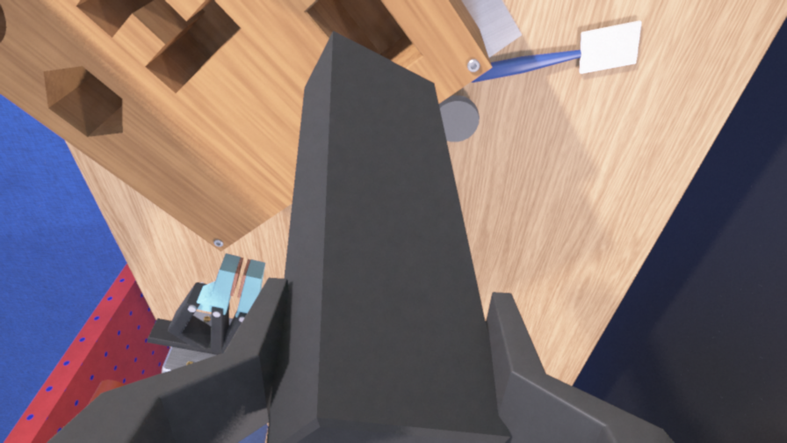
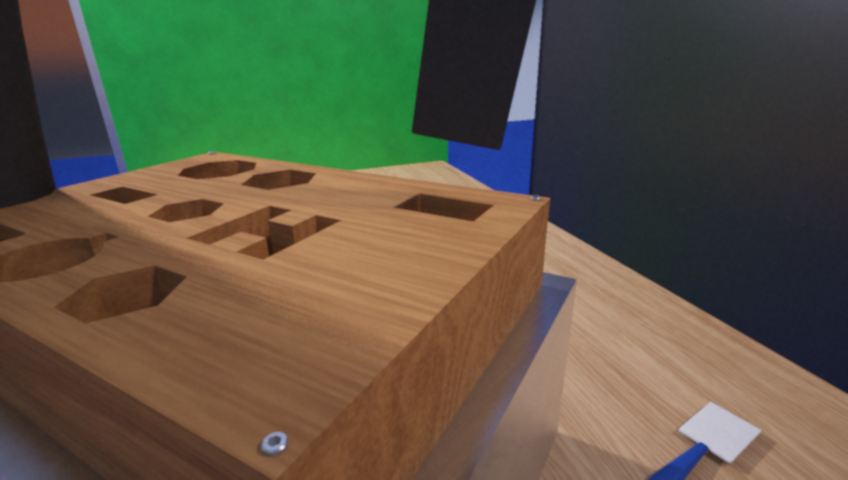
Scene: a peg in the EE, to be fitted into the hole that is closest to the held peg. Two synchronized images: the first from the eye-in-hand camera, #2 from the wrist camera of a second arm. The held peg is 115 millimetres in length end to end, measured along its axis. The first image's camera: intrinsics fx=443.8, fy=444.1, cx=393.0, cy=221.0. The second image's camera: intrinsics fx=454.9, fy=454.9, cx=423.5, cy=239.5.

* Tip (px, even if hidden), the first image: (369, 83)
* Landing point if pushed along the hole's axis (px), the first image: (376, 48)
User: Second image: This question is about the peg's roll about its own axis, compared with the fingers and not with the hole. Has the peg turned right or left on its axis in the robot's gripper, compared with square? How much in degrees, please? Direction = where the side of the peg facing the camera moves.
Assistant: Left, 29°
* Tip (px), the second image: (458, 135)
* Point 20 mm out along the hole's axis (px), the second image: (444, 164)
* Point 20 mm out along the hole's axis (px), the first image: (360, 53)
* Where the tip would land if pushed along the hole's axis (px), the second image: (457, 207)
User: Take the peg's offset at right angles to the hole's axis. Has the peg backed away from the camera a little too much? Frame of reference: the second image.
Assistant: No
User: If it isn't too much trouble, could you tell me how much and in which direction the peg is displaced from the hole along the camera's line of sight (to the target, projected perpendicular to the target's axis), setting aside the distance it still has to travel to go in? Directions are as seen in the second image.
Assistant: 3.0 mm toward the camera
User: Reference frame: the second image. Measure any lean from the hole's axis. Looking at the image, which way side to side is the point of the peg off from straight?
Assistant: Left
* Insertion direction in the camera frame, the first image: [0.04, -0.65, 0.76]
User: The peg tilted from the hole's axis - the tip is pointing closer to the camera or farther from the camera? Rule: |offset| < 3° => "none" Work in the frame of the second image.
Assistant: Farther
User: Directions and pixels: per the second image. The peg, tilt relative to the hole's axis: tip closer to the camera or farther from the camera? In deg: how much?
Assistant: Farther, 6°
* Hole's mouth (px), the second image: (444, 205)
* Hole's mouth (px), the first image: (365, 34)
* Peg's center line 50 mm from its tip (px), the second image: (481, 9)
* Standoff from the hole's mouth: 33.7 mm
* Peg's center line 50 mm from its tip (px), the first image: (375, 189)
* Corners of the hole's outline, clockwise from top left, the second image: (394, 207), (420, 192), (494, 204), (472, 221)
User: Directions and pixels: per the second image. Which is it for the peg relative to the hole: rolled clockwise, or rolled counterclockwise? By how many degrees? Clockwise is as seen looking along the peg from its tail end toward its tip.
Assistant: Counterclockwise, 21°
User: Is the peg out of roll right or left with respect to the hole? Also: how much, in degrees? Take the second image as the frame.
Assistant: Right, 21°
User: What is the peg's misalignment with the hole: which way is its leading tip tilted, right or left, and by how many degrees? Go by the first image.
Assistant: Left, 9 degrees
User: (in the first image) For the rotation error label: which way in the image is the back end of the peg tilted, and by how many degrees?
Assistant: Right, 9°
